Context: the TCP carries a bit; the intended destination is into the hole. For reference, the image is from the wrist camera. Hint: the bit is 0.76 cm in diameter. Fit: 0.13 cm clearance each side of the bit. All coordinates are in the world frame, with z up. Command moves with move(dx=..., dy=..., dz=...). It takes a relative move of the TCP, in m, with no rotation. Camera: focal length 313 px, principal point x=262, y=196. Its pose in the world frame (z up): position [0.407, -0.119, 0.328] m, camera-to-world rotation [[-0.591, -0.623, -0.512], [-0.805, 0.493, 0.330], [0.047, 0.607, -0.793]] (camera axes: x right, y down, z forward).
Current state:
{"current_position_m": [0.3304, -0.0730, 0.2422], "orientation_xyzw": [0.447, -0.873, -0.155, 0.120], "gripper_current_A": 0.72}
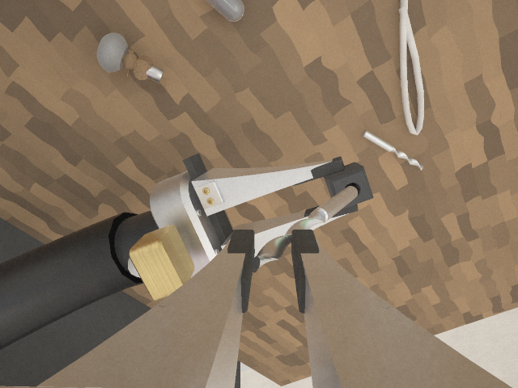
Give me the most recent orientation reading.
[0.447, -0.873, -0.155, 0.120]

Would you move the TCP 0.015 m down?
move(dx=0.0000, dy=0.0000, dz=-0.0150)

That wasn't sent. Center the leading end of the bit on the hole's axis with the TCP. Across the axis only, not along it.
move(dx=-0.0087, dy=-0.0031, dz=0.0028)
